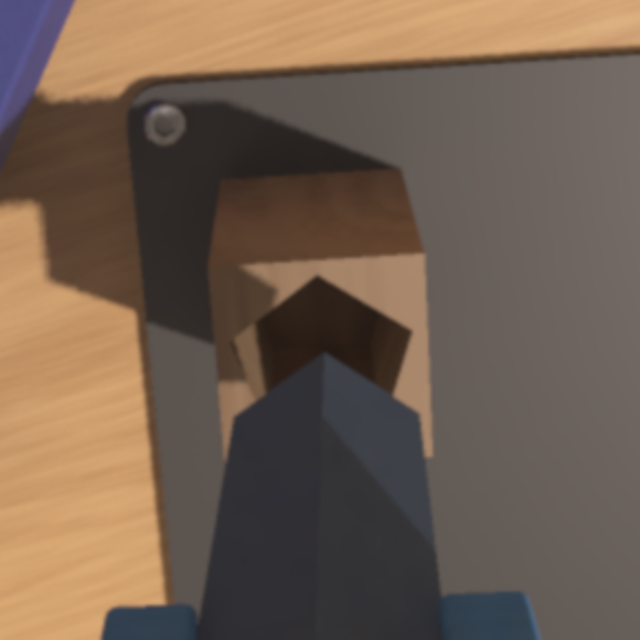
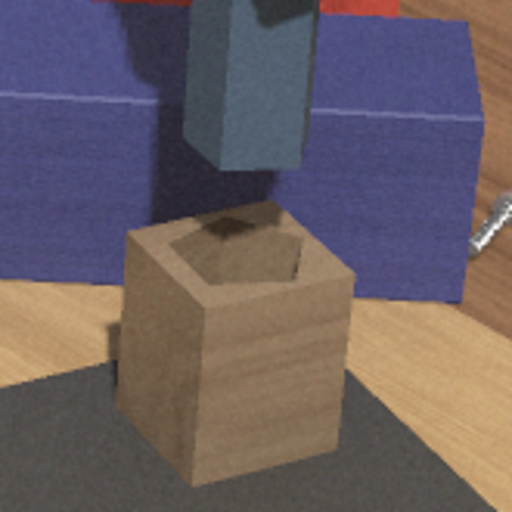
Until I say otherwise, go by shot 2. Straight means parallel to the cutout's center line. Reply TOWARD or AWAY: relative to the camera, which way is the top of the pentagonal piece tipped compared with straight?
AWAY
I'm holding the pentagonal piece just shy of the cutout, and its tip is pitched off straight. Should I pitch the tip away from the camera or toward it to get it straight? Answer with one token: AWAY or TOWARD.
AWAY
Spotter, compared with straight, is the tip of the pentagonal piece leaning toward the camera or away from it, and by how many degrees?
Toward the camera, 3°
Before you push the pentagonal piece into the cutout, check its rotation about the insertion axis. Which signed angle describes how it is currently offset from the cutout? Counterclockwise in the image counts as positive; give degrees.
-2°
